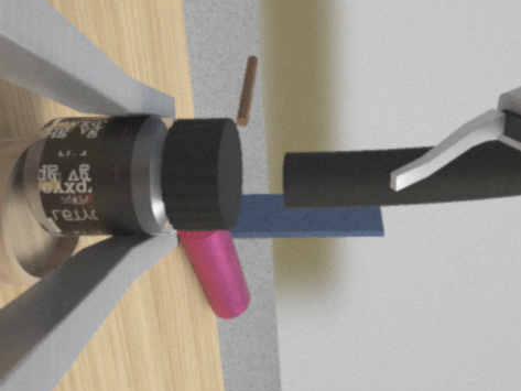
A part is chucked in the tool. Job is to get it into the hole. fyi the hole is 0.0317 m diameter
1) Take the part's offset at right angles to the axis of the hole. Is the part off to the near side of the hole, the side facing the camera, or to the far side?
near

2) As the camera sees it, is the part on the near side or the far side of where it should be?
the near side

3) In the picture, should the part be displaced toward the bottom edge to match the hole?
Yes

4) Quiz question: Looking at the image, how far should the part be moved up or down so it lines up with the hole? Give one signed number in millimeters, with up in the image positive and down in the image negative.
-8 mm
